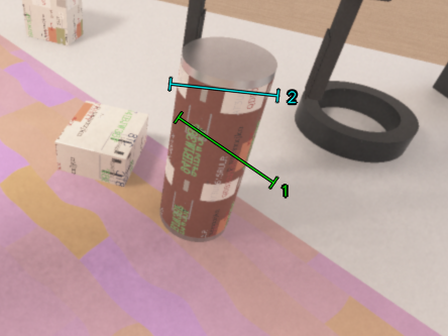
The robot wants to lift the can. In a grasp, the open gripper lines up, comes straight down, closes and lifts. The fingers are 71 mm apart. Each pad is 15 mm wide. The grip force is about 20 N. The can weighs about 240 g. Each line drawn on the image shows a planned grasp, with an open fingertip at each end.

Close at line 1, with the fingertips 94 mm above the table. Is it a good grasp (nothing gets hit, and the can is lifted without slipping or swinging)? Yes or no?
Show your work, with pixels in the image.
Open fingertips: (178, 117) and (273, 182)
Way in: a finger hits the can at (195, 55).
Answer: No
